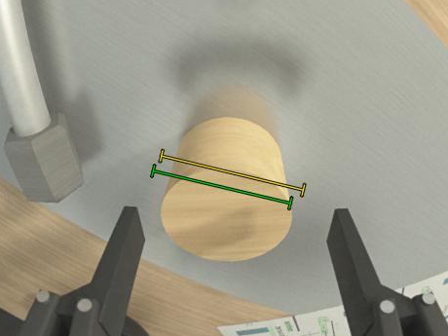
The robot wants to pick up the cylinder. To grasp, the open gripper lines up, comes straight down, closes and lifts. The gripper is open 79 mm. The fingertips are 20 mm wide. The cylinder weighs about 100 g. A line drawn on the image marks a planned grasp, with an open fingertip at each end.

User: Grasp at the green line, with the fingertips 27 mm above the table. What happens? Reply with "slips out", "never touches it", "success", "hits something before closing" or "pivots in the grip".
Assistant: success
